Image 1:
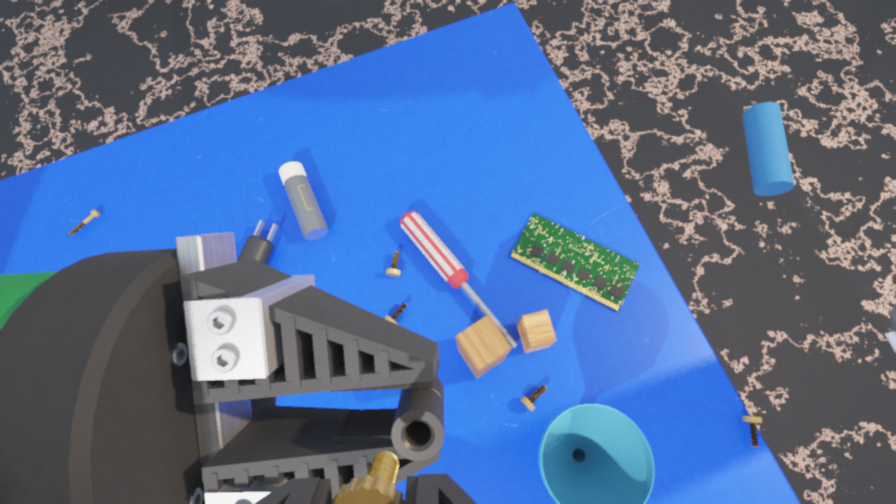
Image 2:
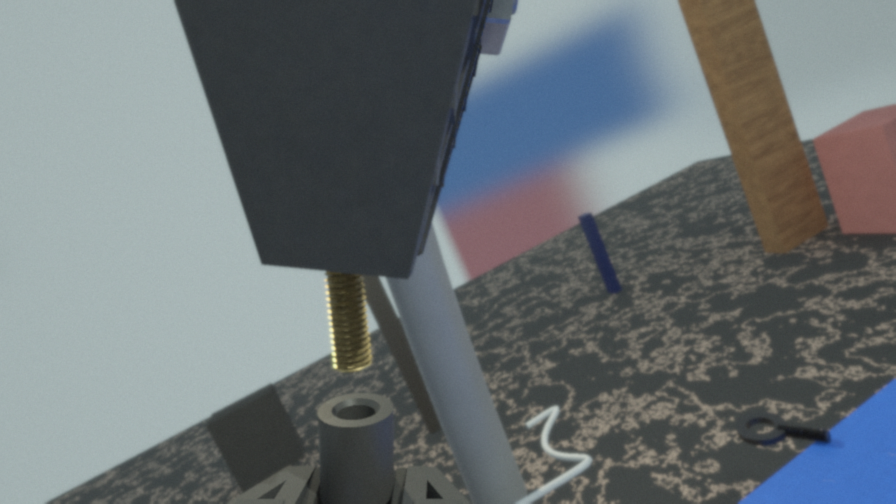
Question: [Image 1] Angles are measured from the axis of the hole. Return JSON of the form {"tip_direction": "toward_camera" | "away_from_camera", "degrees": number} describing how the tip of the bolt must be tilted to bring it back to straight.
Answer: {"tip_direction": "toward_camera", "degrees": 4}

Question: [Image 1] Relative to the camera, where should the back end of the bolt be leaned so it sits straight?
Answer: Away from the camera

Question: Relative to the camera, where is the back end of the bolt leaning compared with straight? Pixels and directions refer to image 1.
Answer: Toward the camera

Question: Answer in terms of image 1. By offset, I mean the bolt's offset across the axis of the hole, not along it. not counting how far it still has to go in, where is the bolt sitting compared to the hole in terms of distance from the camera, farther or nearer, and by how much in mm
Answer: farther, 2.1 mm

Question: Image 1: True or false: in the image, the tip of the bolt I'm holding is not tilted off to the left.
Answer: True

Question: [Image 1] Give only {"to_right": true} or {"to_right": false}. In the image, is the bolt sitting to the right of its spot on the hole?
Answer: {"to_right": false}
